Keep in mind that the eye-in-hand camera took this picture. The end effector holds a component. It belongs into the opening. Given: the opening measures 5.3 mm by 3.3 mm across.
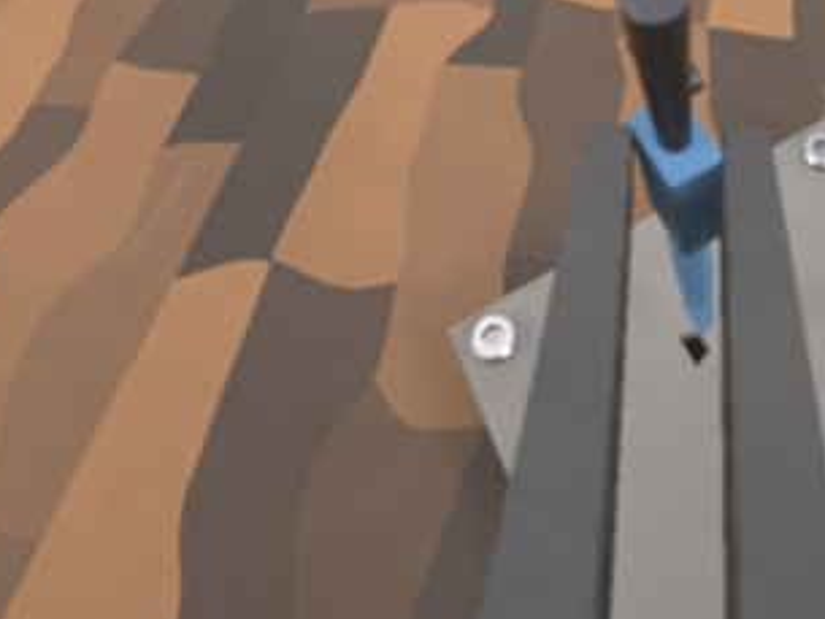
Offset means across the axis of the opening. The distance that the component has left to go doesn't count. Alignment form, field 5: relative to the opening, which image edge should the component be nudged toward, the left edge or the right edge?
Left edge

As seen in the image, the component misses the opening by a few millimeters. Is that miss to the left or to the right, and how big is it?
To the right, 0.9 mm

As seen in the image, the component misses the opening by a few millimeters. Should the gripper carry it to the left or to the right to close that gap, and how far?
To the left, 0.9 mm

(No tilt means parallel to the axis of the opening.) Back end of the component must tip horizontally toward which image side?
Right
